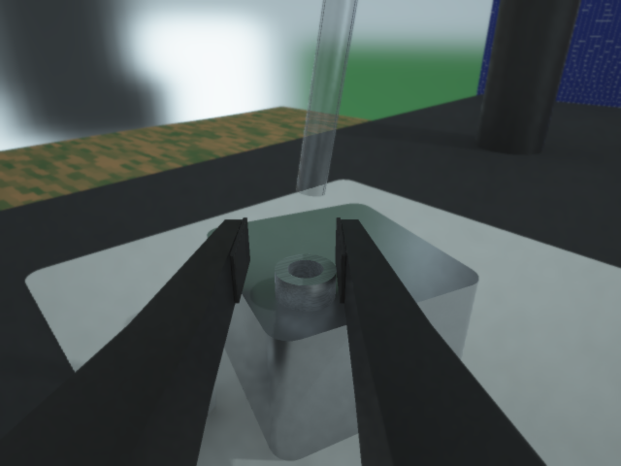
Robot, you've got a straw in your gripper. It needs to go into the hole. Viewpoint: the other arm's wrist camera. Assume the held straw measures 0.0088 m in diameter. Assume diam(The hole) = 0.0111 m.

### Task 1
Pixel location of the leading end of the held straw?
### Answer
[310, 191]
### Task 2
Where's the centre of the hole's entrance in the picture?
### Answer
[305, 268]
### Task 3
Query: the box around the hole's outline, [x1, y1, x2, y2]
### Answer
[287, 259, 323, 278]
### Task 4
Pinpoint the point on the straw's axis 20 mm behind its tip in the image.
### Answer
[321, 124]
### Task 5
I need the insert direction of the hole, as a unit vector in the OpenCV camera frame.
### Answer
[-0.01, 0.90, 0.43]
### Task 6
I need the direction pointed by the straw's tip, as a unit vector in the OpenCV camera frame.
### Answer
[-0.15, 0.92, 0.37]
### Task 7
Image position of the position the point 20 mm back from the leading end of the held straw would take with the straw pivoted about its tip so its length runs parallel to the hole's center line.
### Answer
[311, 124]
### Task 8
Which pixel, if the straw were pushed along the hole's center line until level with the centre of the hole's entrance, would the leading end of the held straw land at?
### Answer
[309, 257]
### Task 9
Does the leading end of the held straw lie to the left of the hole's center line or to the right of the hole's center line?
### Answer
right
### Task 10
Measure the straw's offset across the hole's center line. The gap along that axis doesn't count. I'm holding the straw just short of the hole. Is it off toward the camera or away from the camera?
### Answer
It's off away from the camera.
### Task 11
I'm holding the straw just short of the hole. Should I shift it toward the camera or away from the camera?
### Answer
I should shift it toward the camera.
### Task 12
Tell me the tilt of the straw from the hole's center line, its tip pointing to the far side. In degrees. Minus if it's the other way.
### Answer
-3.6
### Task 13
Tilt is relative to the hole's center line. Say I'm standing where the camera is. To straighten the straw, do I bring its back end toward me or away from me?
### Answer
Toward
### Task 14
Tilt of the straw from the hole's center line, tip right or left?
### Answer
left
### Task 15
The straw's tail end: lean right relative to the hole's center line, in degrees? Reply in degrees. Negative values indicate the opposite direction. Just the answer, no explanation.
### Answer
+8.0
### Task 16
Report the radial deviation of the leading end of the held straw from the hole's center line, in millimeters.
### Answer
7.1 mm
